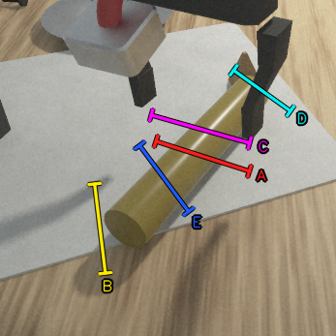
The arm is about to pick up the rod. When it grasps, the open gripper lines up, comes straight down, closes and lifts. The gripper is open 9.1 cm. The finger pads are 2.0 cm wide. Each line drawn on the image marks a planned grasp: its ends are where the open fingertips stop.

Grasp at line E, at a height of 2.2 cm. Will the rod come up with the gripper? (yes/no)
no
